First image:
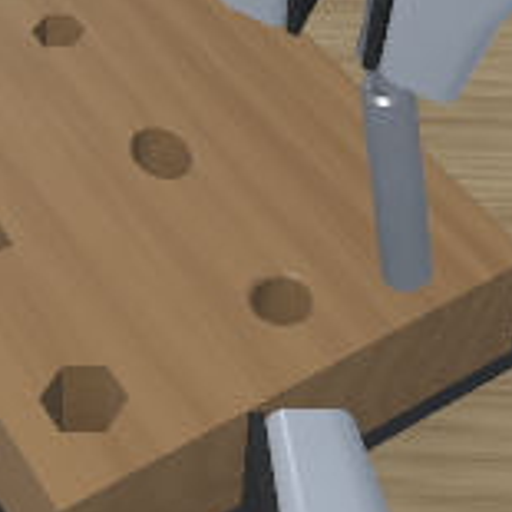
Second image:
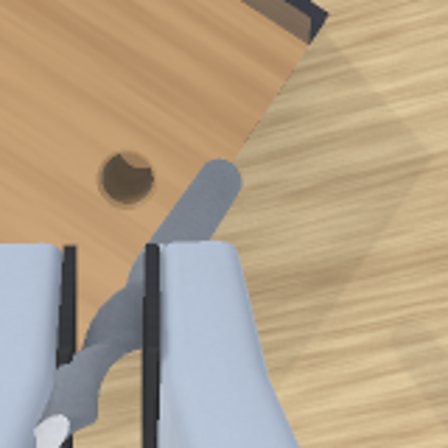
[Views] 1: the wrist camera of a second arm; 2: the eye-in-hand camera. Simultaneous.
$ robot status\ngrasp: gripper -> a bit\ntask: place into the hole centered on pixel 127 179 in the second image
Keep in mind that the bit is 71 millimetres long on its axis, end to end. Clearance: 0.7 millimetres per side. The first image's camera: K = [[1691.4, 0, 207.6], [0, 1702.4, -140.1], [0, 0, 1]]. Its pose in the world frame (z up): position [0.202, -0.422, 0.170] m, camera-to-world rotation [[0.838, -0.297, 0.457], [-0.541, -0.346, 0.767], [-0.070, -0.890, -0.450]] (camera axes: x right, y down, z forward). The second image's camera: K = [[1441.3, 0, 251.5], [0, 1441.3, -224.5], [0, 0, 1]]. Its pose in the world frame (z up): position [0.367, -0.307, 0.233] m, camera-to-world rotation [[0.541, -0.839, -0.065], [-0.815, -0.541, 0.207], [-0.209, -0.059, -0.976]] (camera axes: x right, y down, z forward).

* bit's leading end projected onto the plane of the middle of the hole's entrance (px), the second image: (225,160)
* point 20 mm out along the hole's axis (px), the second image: (106,227)
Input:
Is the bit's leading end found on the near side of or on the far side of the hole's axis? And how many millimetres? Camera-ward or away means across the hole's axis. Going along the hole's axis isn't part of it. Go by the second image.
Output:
near side, 7.7 mm
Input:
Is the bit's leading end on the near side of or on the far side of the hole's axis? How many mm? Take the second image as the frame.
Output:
near side, 7.7 mm
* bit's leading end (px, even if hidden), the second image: (221,178)
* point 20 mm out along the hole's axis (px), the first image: (291,188)
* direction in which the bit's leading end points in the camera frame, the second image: [0.22, -0.08, 0.97]
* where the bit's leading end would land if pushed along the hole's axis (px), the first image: (399,320)
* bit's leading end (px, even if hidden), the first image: (406,275)
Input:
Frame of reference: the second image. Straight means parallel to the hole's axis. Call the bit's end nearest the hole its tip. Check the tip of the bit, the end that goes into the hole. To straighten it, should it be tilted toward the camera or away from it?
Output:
Away from it
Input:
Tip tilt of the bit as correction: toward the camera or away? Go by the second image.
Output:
As correction, the tip should be tilted 5° away from the camera.
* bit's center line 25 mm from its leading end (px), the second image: (174,248)
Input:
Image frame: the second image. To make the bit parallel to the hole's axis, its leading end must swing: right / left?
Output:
left
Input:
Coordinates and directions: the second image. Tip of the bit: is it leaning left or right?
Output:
Right.
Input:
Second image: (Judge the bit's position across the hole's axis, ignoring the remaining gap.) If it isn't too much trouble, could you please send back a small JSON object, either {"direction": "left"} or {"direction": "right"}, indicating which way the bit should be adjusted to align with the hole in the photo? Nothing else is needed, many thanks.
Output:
{"direction": "left"}
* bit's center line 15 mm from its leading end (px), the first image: (397,188)
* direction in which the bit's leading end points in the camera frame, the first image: [0.13, 0.82, 0.55]
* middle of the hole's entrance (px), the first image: (282,297)
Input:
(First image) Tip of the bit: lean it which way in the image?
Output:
Left
